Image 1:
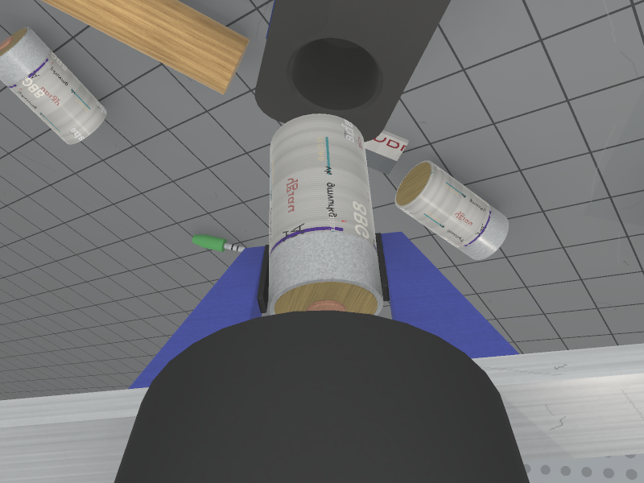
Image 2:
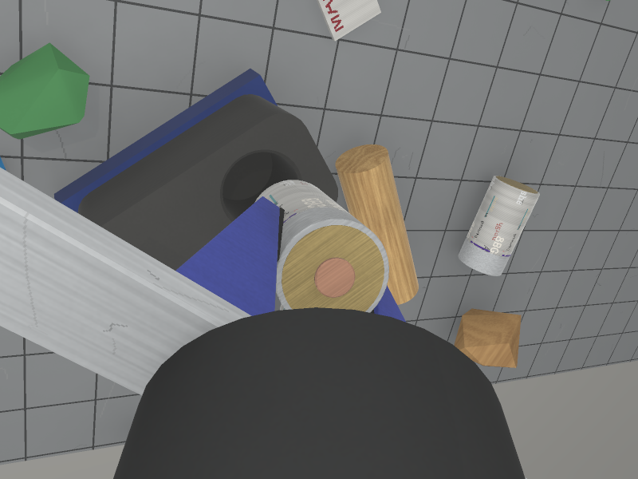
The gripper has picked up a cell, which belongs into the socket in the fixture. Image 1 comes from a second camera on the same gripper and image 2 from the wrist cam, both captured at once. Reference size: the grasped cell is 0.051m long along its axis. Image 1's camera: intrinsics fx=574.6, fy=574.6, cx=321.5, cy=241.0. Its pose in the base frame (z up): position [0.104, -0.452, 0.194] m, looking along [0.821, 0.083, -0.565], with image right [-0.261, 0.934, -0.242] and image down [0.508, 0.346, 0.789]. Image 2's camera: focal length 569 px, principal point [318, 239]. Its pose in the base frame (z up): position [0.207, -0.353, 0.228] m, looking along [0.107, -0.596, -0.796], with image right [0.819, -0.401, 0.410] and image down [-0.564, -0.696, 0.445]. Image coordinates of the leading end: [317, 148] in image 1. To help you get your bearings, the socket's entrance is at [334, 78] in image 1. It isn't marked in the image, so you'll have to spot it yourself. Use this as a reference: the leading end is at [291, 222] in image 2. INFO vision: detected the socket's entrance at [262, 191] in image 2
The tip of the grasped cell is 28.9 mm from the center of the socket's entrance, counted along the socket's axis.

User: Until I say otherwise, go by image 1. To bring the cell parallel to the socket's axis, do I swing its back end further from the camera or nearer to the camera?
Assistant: further
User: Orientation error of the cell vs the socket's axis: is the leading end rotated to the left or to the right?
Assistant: left
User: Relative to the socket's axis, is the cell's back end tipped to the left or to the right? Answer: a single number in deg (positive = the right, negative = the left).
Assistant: 10.5
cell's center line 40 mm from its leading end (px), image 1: [324, 271]
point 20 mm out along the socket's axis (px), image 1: [325, 125]
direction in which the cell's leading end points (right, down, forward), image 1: [-0.04, -0.82, 0.57]
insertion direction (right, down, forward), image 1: [0.14, -0.82, 0.55]
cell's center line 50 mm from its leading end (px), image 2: [334, 276]
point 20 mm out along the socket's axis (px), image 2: [280, 210]
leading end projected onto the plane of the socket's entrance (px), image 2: [264, 193]
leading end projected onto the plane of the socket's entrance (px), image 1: [331, 78]
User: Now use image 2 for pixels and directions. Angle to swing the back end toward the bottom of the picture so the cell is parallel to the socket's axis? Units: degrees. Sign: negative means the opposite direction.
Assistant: 7.2
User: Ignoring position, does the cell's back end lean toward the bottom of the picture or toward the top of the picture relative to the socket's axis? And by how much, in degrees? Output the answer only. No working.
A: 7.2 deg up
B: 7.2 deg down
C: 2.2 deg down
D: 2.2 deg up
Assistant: A
